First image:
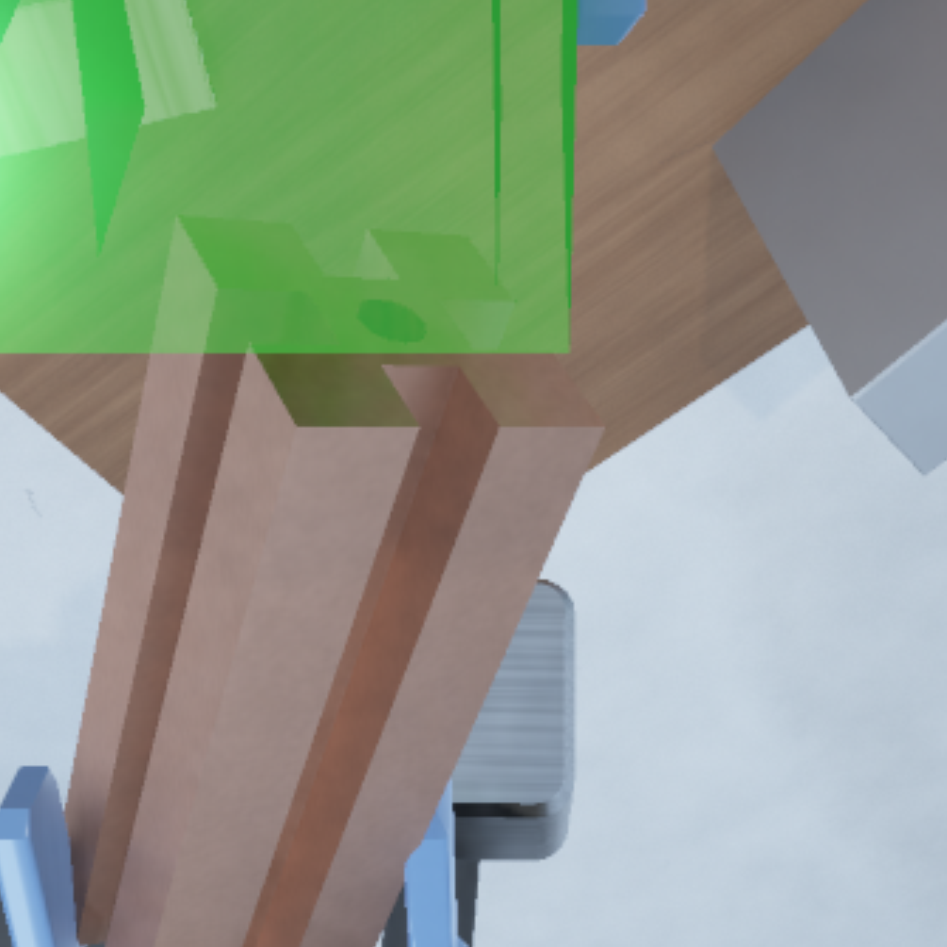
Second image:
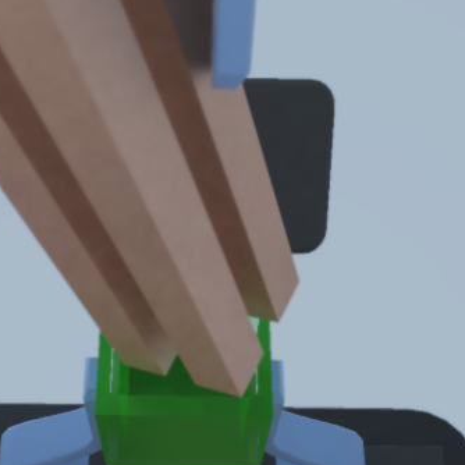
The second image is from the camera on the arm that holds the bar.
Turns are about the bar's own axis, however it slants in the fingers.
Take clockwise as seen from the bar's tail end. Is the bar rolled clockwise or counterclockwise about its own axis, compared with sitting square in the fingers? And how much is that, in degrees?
Clockwise, 27 degrees
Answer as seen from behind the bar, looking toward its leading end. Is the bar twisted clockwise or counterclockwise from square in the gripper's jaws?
Clockwise
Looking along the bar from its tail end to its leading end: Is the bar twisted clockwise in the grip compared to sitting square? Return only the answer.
Yes
